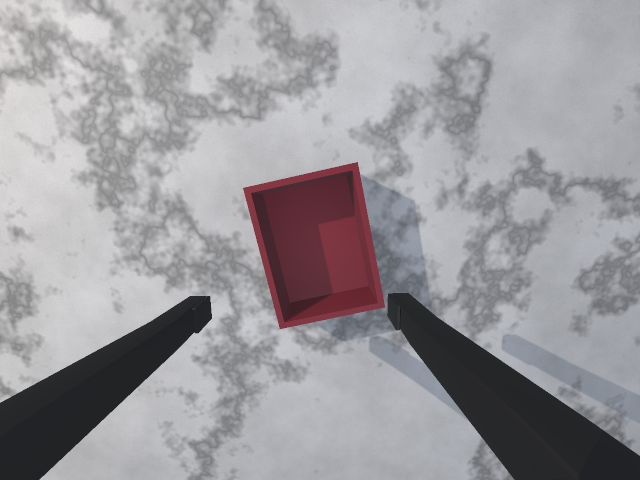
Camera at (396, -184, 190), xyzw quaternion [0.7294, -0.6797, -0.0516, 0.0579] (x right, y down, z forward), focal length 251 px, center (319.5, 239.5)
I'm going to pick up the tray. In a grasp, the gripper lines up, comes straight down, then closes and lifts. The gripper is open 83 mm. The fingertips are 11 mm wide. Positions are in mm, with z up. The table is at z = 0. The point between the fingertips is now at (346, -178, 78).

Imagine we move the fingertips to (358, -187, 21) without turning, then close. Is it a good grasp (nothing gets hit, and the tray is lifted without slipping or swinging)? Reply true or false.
true

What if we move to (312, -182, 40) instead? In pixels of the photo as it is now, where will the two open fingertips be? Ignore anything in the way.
(241, 333) and (370, 331)
